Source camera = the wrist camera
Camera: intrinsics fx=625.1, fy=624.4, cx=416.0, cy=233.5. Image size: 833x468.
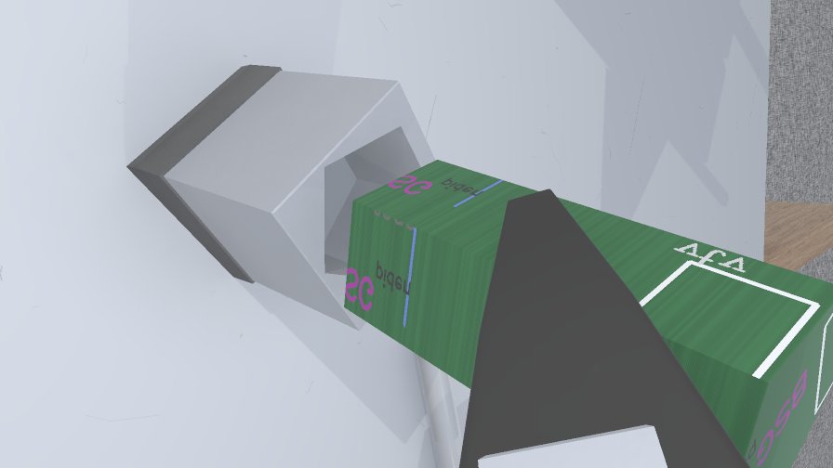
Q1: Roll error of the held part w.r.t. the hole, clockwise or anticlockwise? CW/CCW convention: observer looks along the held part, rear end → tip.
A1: Clockwise
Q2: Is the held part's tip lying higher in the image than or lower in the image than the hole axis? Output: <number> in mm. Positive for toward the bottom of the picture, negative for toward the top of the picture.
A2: 6.1
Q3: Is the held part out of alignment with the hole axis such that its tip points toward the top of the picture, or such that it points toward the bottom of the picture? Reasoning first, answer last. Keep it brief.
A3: Tip at [407, 244]
50 mm back along its center line: [598, 335]
If it were straight, that would be at [615, 310]
The difference has a component of 27.4 px toward the bottom of the picture
At about 5.81 px/mm, that's 27.4 / 5.81 = 4.7 mm
Its rear end leans asin(4.7 / 50) = 5° that way, so its tip points toward the top of the picture
=> Up
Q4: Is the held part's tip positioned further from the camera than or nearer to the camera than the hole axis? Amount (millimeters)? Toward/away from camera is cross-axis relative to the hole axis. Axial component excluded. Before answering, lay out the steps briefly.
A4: Tip at [407, 244], hole at [379, 209]
Gap along the axis ≈ 21.9 mm
Pushed straight in, it lands at [343, 224]
Its miss has a component of 30.4 px nearer to the camera
Scale that way ≈ 2.81 px/mm
Offset = 30.4 / 2.81 = 10.8 mm
=> Nearer, 10.8 mm
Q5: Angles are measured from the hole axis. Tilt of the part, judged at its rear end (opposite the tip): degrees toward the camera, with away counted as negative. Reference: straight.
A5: 3°
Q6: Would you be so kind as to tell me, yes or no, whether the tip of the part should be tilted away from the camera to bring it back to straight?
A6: No
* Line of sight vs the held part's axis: 46°
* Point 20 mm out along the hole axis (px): [437, 226]
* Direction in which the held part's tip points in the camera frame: [-0.66, -0.30, 0.69]
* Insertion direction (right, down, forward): [-0.73, -0.22, 0.65]
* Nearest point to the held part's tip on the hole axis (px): [443, 227]
